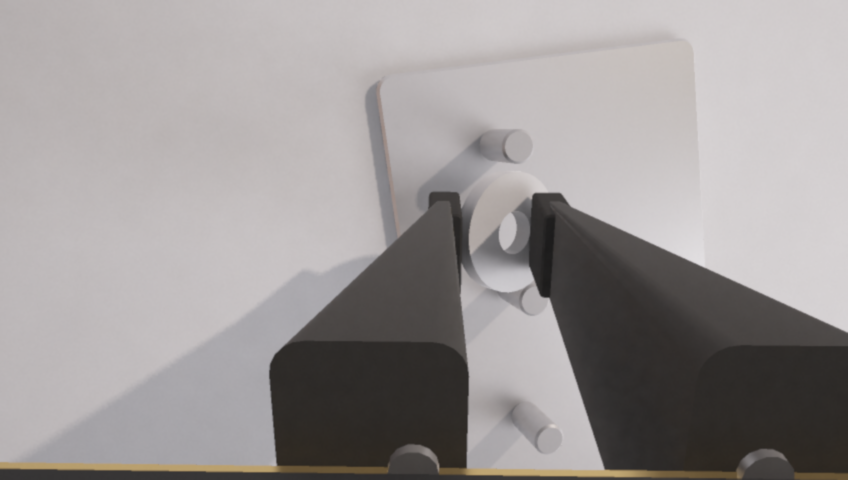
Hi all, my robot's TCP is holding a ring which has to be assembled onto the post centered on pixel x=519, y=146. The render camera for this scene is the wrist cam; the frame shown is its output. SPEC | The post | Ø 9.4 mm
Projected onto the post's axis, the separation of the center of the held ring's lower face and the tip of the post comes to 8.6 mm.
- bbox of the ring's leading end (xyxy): [456, 170, 541, 288]
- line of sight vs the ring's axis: 45°
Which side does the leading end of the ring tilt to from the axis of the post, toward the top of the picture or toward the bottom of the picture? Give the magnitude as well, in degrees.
down, 5°
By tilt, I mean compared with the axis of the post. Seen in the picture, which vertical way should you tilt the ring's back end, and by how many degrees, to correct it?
Down, 5°
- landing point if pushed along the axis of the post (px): [489, 225]
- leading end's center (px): [501, 230]
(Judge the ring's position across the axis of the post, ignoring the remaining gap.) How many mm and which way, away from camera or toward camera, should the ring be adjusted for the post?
3.4 mm away from the camera.
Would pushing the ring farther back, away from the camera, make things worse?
No
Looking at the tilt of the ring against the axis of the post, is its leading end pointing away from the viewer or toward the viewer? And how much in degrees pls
toward, 21°
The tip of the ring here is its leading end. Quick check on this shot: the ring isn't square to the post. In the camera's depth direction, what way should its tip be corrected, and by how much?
Away from the camera, 21°
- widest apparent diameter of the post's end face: 30 px
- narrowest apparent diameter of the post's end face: 27 px
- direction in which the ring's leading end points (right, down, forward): [-0.61, -0.13, 0.78]
